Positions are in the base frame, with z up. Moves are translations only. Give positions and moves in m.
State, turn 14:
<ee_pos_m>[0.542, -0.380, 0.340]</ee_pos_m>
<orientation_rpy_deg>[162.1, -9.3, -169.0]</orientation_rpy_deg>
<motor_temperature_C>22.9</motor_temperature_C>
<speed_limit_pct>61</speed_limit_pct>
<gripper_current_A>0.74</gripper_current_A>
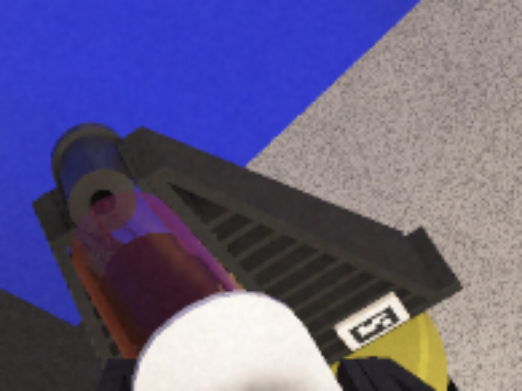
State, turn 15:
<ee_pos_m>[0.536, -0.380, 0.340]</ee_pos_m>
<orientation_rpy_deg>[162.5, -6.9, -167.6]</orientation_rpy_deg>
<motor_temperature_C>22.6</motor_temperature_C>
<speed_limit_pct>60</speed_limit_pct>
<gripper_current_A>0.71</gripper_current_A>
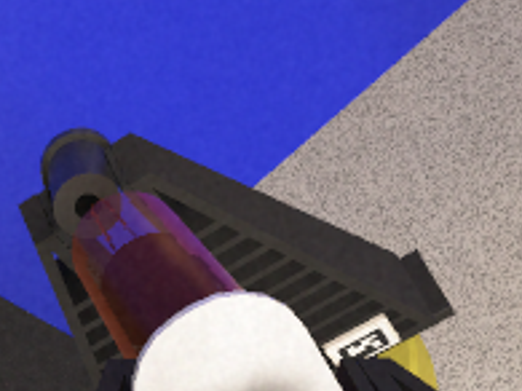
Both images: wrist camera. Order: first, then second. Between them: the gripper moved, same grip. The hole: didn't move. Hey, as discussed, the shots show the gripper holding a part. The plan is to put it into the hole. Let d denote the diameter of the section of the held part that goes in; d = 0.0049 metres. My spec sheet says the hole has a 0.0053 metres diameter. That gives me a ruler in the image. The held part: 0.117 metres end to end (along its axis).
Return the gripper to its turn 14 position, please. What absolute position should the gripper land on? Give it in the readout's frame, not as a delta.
[0.542, -0.380, 0.340]
